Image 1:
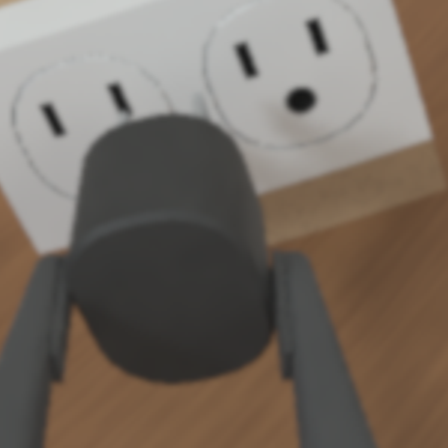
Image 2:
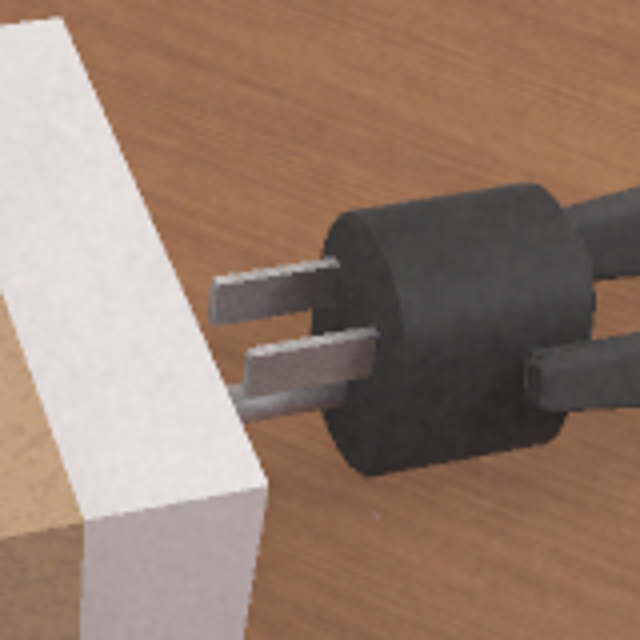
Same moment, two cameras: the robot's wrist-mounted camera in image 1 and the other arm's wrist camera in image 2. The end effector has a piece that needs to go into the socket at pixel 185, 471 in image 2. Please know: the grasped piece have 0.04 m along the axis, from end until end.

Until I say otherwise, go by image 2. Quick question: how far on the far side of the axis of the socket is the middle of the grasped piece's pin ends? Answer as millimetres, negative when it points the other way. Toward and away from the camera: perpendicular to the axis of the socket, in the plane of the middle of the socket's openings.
10.0
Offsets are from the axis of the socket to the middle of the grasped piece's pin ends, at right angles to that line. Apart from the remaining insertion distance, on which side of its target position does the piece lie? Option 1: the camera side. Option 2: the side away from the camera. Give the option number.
2
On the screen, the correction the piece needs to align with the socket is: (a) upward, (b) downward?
(b) downward
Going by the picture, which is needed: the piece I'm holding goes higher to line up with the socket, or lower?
lower
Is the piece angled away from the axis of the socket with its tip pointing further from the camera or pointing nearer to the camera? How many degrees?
0°
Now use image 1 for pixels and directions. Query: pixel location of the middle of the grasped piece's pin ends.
x=175, y=141
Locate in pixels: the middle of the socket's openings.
x=97, y=133
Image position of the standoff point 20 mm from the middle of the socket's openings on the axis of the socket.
x=87, y=201
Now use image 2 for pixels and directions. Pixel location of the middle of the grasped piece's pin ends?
x=223, y=371
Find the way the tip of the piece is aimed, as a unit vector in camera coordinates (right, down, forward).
[-0.96, 0.20, -0.18]
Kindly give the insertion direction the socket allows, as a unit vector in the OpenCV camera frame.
[-0.96, 0.20, -0.18]
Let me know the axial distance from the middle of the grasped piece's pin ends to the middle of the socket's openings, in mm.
9.3 mm
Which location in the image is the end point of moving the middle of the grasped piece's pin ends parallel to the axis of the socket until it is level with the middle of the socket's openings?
x=148, y=384
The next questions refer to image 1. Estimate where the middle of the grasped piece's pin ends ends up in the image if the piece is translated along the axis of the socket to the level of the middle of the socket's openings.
x=175, y=112
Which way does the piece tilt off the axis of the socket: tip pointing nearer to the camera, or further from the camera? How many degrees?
0°
